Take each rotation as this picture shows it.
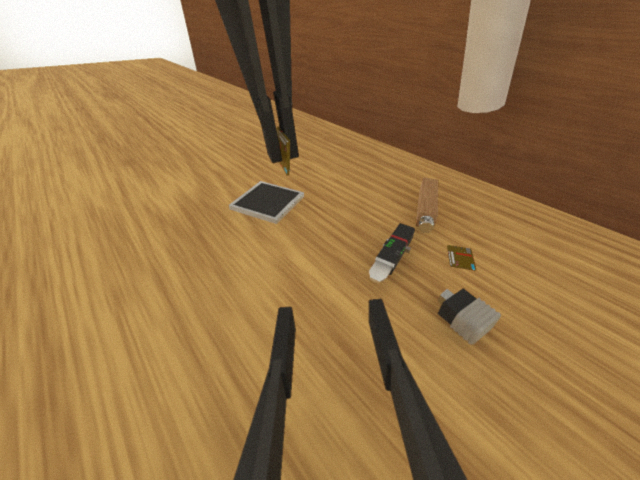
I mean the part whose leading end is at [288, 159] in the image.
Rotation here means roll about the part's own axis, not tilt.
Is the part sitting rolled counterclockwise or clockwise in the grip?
clockwise
